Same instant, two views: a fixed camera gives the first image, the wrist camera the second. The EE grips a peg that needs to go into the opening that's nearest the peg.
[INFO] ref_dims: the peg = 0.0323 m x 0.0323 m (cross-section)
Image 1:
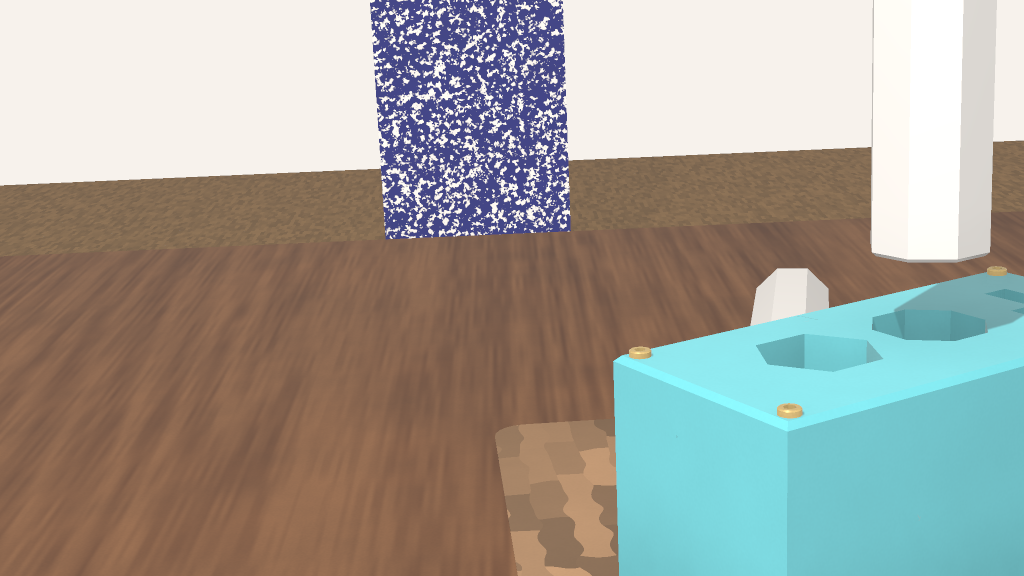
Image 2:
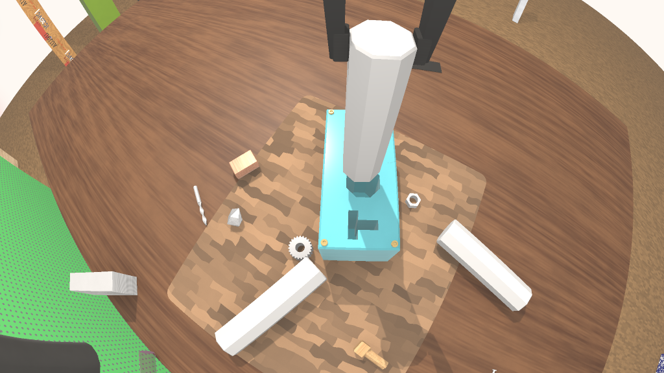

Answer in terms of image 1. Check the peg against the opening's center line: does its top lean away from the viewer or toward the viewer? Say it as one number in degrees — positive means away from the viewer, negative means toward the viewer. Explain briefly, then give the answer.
If it were straight, the peg would be seen about 77° from end-on
It's seen about 78° from end-on
Its top leans 78 - 77 = 1° away from the viewer, so its leading end points toward the viewer
Final answer: 1

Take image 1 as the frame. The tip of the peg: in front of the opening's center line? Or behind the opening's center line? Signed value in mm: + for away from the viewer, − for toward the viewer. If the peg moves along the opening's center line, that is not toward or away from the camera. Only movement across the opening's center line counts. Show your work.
Image 1: leading end at (928, 251), opening at (929, 324)
Image 2: leading end at (361, 165), opening at (363, 181)
Let g be the gap along the axis, d the offset away from image 1's camera, and s the offset to the right in image 1
s ≈ -0.6 mm
In image 1 it looks 21.0 mm out along the axis: 0.96 g + 0.27 d = 21.0
In image 2 it looks -4.2 mm across the axis (right is positive): 0.79 d - 0.61 s = -4.2
Solving: g = 23.5 mm, d = -5.8 mm
Final answer: -5.8

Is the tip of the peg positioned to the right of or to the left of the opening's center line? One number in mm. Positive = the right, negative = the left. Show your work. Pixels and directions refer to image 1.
Leading end at (928, 251), opening at (929, 324)
Gap along the axis ≈ 23.5 mm
Pushed straight in, it lands at (926, 330)
Its miss has a component of 2.1 px to the left
Scale that way ≈ 3.54 px/mm
Offset = 2.1 / 3.54 = 0.6 mm
Final answer: -0.6

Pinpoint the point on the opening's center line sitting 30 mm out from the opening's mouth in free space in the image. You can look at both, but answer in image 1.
(931, 224)

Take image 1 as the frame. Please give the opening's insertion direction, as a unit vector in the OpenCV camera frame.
[0.04, 0.97, 0.25]

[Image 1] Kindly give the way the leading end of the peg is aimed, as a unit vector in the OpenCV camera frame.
[0.04, 0.97, 0.23]

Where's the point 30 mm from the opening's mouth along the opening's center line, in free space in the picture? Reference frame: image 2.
(365, 167)

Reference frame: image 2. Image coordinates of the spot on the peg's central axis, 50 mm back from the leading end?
(366, 135)

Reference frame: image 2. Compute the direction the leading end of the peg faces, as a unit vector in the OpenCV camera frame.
[0.01, 0.40, 0.91]

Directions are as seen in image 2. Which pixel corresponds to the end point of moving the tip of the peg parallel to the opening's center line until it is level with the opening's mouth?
(359, 177)
